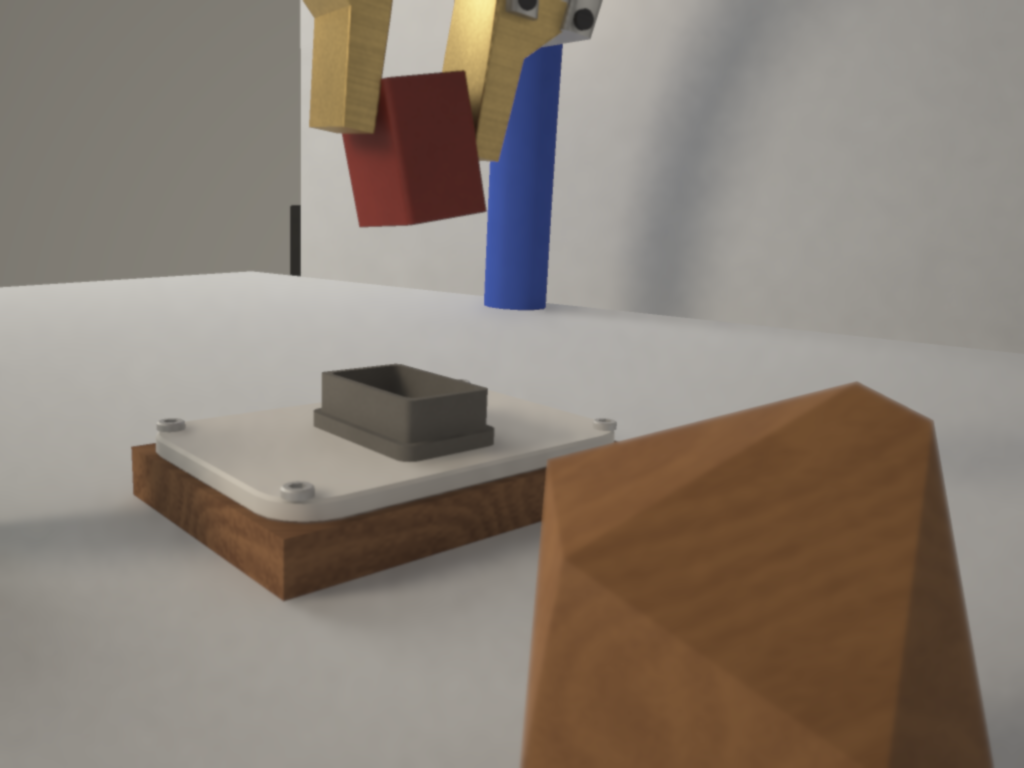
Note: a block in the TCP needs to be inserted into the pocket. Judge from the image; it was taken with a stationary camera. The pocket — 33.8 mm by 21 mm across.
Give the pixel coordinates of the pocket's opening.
(403, 380)

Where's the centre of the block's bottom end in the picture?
(420, 220)

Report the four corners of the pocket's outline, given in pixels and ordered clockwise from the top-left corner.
(328, 372), (396, 364), (481, 388), (410, 398)

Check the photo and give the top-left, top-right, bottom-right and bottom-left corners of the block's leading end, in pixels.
(357, 227), (429, 215), (490, 211), (409, 225)

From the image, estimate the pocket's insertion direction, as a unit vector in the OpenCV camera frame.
[-0.05, 0.98, 0.21]

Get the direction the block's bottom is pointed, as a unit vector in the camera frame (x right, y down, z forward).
[0.15, 0.96, 0.24]

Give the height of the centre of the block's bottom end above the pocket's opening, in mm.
38.8 mm

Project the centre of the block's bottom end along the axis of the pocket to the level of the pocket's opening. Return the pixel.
(416, 385)

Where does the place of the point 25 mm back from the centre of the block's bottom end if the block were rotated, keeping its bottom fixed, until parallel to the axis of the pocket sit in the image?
(423, 105)

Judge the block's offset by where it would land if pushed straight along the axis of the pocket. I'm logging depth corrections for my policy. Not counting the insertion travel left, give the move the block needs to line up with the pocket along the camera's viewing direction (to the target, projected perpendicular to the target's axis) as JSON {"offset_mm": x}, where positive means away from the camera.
{"offset_mm": 5.6}

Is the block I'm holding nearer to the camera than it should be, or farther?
It's nearer than it should be.

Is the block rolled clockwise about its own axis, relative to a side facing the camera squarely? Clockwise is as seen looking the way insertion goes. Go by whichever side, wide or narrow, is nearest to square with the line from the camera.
No

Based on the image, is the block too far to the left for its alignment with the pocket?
No

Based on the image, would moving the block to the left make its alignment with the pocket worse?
No

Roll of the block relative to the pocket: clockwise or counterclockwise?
Clockwise

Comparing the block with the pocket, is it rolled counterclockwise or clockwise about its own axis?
Clockwise

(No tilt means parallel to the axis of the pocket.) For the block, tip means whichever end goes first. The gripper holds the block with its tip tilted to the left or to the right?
The tip is tilted to the right.

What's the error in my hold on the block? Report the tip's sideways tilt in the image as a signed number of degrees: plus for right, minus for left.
11°
